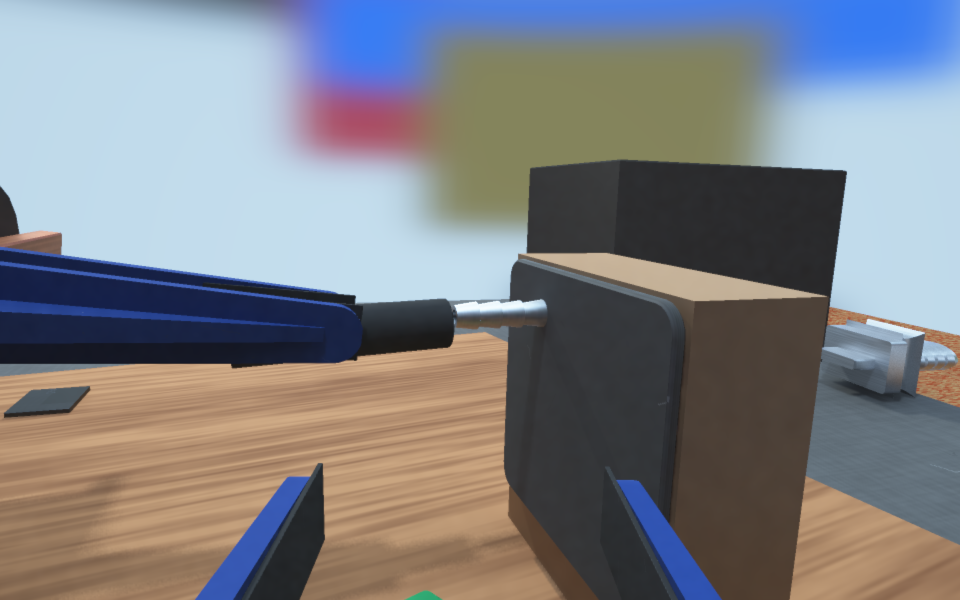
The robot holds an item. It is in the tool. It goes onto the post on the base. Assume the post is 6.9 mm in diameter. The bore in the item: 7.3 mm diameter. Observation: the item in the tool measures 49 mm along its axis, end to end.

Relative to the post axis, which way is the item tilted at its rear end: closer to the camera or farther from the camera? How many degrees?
1 deg closer
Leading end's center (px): [447, 322]
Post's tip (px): [454, 316]
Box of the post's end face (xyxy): [451, 305, 457, 327]
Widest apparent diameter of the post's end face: 22 px
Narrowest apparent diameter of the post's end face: 6 px
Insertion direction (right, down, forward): [0.95, -0.03, 0.31]
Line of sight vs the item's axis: 74 deg
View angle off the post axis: 74 deg
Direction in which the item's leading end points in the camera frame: [0.94, -0.07, 0.33]
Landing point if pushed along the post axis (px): [454, 322]
